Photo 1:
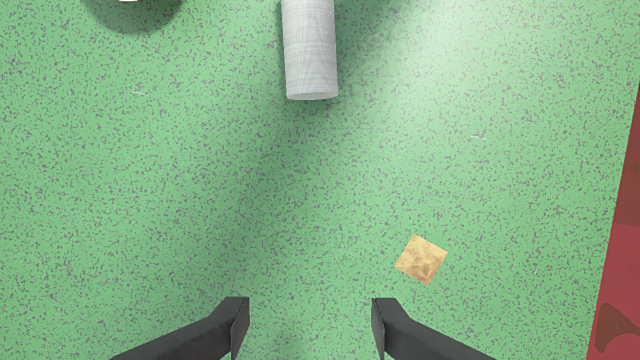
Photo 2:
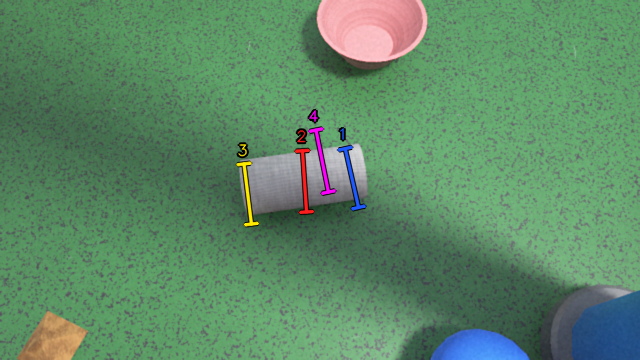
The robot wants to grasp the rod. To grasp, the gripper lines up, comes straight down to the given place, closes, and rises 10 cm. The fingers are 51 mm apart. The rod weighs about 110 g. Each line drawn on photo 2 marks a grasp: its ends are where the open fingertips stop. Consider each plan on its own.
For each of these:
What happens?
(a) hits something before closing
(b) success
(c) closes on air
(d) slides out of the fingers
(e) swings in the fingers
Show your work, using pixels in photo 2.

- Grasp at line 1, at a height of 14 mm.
Open fingertips: (345, 148) and (358, 207)
Way in: clear.
The fingers overlap it by 28 mm from their tips.
Width at the pads: 41 mm
Once gripped, the pads press on it head-on.
Weight: about 110 g
Center of mass: (303, 179), 37 mm horizontally from the middle of where it's gripped
The pads can hold that.
Answer: b

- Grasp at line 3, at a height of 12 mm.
Open fingertips: (244, 163) and (251, 224)
Way in: clear.
The fingers overlap it by 30 mm from their tips.
Width at the pads: 41 mm
Once gripped, the pads press on it head-on.
Weight: about 110 g
Center of mass: (303, 179), 44 mm horizontally from the middle of where it's gripped
The pads can hold that.
Answer: b
